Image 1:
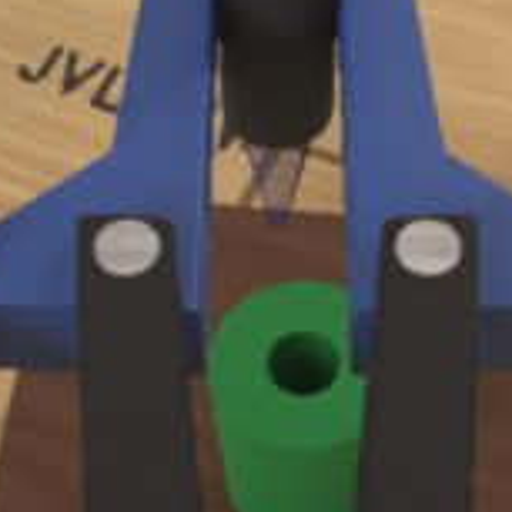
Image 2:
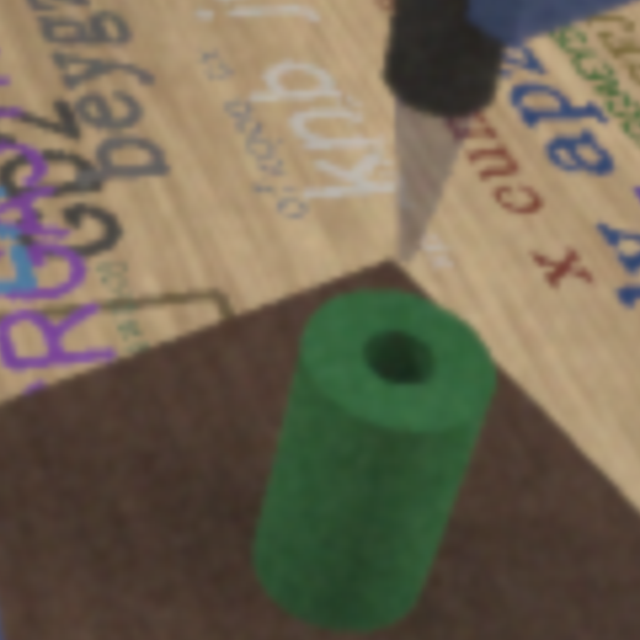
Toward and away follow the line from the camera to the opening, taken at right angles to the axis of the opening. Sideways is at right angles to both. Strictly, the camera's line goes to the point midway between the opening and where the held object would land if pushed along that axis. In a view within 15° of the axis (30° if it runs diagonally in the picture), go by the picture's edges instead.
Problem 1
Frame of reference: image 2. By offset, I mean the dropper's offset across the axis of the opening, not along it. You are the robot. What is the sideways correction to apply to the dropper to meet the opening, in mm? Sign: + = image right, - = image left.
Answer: +2.2 mm
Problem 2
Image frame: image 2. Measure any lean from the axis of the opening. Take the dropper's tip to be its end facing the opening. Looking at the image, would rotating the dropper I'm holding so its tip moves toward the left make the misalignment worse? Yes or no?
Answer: No
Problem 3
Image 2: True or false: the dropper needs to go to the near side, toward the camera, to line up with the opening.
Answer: False
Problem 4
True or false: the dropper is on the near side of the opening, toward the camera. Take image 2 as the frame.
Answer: True
